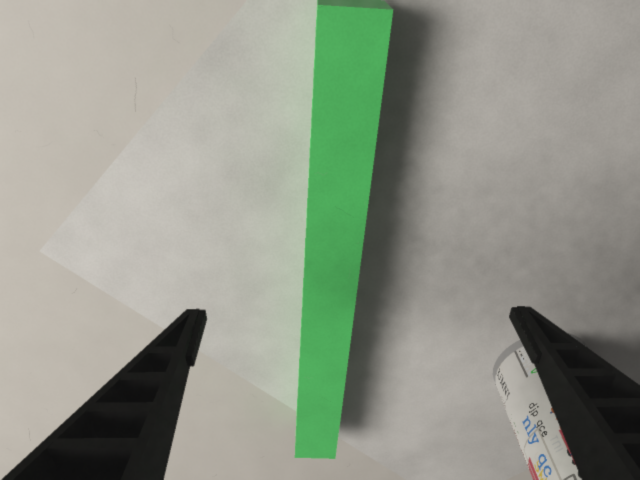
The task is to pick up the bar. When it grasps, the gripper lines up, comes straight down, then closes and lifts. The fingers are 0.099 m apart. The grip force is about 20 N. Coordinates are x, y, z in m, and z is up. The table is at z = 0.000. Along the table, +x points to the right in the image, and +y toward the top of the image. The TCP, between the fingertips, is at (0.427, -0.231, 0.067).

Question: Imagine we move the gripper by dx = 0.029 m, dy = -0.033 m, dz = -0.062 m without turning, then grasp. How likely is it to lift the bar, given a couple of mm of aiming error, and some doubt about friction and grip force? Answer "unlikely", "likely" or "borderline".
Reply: borderline

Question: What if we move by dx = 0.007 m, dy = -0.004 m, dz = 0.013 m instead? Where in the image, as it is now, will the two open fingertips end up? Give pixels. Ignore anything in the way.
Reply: (223, 352) and (544, 350)

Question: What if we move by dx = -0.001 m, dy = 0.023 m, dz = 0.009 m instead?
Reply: (188, 274) and (535, 271)

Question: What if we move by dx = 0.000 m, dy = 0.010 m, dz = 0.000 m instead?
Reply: (202, 289) and (516, 286)

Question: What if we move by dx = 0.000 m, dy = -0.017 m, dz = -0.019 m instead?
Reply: (222, 313) and (482, 311)

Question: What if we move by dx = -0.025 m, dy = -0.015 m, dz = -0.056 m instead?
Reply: (177, 254) and (401, 253)

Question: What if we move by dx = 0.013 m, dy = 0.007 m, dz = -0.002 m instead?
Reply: (246, 291) and (552, 289)
